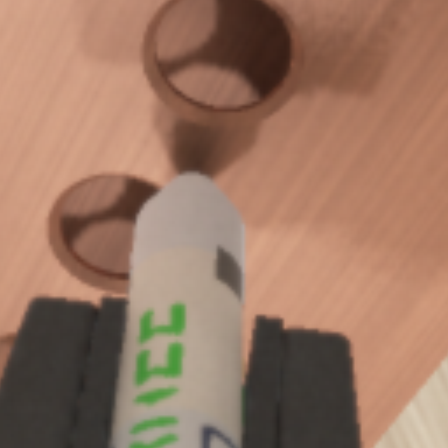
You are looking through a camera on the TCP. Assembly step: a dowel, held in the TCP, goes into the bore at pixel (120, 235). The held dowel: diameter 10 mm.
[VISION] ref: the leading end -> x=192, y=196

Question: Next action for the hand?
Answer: Swing the dowel's rear end 2 degrees to the left, pivoting on its leading end. Shift the dowel 6.1 mm to the left and 8.1 mm further from the camera. Then slide it straight in.
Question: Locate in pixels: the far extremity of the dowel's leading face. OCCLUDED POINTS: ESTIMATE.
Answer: x=188, y=218
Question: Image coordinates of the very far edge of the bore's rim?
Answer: x=113, y=284
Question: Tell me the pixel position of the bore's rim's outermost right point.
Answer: x=183, y=246
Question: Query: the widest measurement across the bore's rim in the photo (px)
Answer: 127 px
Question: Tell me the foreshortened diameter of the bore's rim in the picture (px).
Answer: 102 px
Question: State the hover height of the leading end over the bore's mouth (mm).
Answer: 3.0 mm
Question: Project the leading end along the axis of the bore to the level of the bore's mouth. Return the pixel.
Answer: x=194, y=178
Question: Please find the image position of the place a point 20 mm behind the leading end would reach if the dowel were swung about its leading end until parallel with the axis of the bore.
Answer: x=173, y=331
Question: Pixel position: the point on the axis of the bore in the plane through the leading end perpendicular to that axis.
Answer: x=117, y=253
